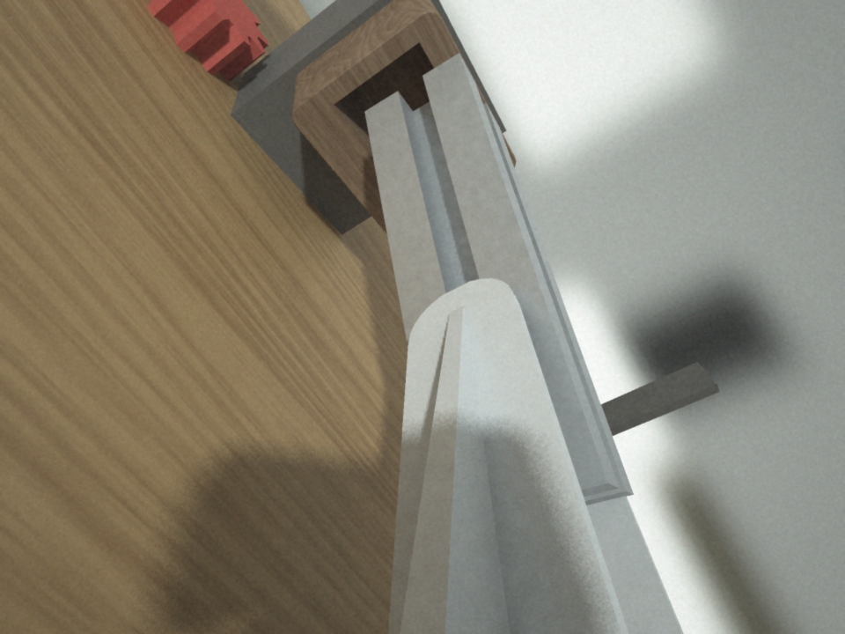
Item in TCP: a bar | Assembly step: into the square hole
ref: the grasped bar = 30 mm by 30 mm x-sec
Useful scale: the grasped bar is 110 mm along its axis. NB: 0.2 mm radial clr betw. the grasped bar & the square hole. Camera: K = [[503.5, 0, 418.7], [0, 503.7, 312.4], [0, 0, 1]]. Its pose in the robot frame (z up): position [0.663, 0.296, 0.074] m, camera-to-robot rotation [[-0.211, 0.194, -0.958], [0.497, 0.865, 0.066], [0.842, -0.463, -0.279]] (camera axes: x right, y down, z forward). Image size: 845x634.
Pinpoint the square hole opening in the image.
(403, 116)

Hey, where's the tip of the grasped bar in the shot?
(435, 119)

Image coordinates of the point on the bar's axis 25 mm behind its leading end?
(452, 182)

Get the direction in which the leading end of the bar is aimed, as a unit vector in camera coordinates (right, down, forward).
[-0.17, -0.86, 0.48]

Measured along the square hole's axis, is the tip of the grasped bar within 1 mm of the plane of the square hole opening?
No

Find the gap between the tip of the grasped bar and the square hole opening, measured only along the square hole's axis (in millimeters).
9.3

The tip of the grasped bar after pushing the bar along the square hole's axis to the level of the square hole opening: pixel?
(430, 107)

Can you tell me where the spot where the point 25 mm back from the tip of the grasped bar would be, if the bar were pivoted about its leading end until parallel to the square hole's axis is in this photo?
(450, 158)

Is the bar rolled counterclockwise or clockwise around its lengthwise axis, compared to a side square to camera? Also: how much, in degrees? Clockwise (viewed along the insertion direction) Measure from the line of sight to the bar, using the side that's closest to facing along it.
14.9° counterclockwise

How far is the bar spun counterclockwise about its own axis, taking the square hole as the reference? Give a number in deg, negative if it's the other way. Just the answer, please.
0.0

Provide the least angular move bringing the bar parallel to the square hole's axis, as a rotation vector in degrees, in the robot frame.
[4, -5, -16]

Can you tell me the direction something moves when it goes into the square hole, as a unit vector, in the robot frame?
[-0.79, -0.61, 0.00]

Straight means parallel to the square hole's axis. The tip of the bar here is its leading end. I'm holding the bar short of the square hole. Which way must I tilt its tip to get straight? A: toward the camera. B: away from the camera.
B

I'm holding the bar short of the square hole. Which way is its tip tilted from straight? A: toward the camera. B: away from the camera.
A
